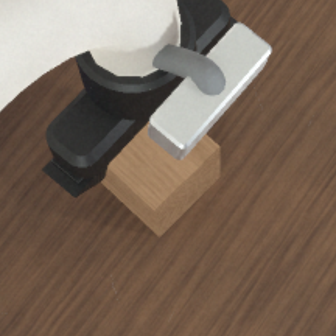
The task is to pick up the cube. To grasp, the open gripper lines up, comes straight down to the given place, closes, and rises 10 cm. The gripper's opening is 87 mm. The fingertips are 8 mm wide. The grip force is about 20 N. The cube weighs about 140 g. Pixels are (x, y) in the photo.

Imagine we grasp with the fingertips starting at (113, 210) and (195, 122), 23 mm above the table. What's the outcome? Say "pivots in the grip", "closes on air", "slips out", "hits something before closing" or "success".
success
